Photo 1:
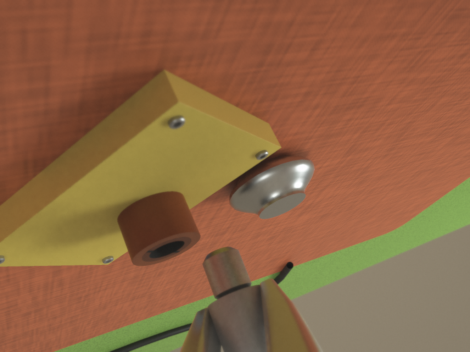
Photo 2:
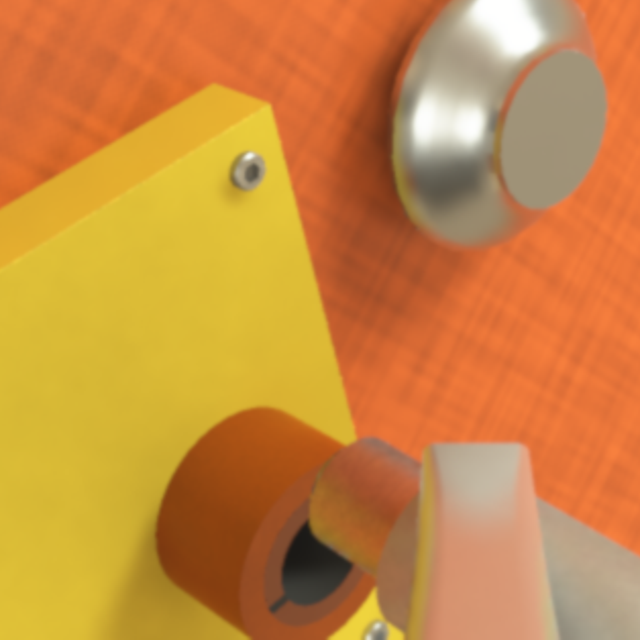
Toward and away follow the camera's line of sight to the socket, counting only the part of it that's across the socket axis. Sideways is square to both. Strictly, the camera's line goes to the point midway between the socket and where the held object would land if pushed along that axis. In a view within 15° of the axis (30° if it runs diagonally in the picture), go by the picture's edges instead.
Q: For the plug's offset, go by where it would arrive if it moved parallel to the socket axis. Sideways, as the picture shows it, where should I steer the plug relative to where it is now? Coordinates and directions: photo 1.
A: Further left
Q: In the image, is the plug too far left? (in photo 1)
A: No
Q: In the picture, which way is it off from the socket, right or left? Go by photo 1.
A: right
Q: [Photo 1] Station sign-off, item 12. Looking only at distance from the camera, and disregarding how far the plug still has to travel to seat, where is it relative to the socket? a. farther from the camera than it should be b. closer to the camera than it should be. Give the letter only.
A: b
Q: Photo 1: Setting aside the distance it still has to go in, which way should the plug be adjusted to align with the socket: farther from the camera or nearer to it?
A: Farther
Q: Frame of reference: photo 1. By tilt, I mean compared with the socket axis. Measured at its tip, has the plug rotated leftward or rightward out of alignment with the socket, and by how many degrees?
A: Rightward, 2°
